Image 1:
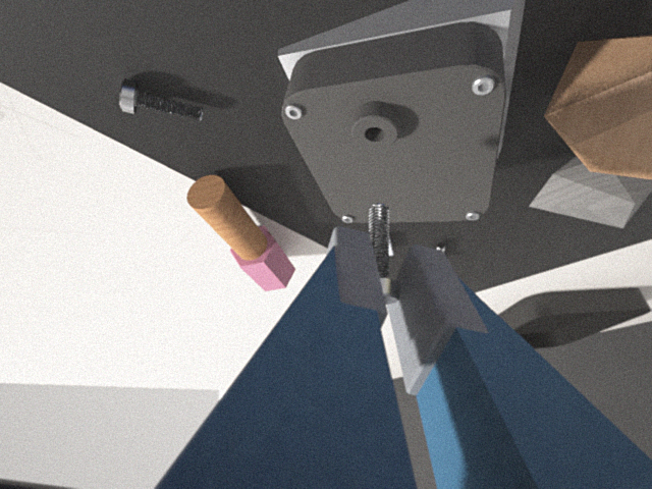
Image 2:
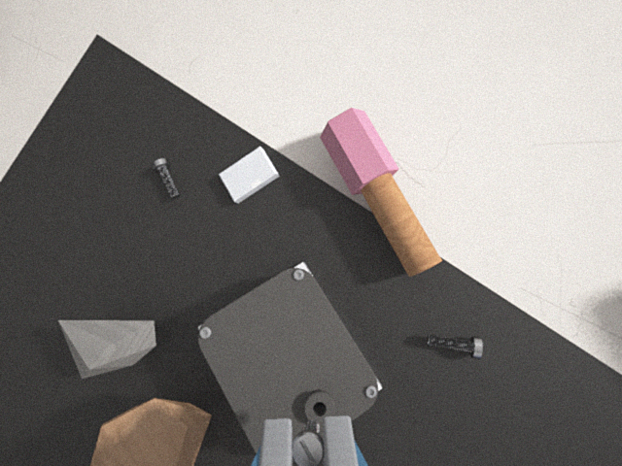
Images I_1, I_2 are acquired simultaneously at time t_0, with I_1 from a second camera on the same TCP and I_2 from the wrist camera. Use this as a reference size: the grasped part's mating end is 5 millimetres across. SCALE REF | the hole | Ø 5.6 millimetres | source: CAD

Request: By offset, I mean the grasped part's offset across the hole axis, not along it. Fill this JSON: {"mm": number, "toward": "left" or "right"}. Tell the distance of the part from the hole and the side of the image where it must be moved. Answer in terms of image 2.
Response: {"mm": 3, "toward": "right"}
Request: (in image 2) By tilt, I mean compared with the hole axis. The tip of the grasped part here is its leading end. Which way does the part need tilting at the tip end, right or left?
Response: Left
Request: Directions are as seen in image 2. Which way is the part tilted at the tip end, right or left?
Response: Right
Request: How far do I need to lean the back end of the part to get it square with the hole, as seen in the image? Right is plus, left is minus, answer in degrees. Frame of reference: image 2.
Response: 5°
